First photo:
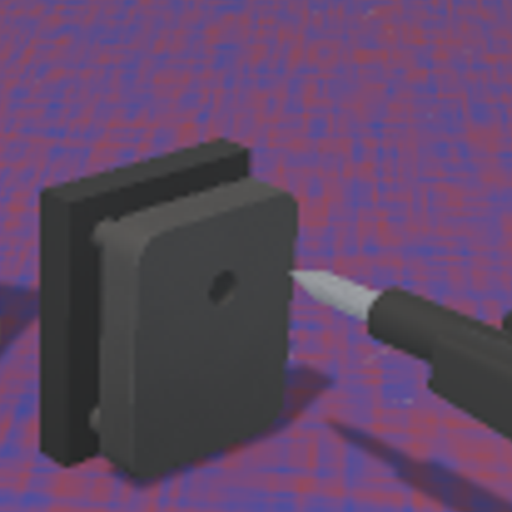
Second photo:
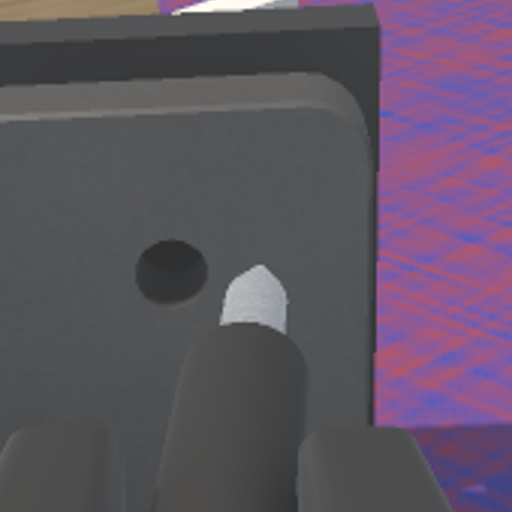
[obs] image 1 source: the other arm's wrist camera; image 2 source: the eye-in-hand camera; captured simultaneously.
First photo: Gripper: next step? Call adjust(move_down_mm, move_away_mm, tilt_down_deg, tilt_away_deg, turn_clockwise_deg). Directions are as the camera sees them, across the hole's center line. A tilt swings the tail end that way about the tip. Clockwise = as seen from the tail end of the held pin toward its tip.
adjust(6.8, -4.3, 0, 6, 0)
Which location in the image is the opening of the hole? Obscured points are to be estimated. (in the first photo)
(223, 288)
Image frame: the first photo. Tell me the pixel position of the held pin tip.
(291, 273)
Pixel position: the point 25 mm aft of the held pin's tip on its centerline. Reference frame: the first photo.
(403, 320)
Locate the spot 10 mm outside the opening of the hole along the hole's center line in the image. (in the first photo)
(267, 309)
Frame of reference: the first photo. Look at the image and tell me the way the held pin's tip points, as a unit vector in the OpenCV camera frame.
[-0.55, -0.36, 0.76]
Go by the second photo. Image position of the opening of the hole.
(171, 274)
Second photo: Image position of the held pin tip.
(260, 268)
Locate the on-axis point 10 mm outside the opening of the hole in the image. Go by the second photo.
(170, 325)
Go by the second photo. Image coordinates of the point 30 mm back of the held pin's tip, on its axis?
(237, 436)
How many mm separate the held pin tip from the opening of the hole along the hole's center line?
8 mm
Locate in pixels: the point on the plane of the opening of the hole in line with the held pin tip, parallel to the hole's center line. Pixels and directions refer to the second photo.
(257, 230)
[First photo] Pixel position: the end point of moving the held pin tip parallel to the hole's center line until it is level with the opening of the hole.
(257, 257)
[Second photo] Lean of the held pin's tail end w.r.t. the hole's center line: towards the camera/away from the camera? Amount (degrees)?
Towards, 3°
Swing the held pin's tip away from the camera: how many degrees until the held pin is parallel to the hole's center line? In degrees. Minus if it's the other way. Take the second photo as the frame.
-3
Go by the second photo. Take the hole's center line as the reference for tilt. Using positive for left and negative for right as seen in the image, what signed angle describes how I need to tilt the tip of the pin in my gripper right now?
5°
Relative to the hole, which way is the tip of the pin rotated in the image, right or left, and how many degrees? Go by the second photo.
Right, 5 degrees
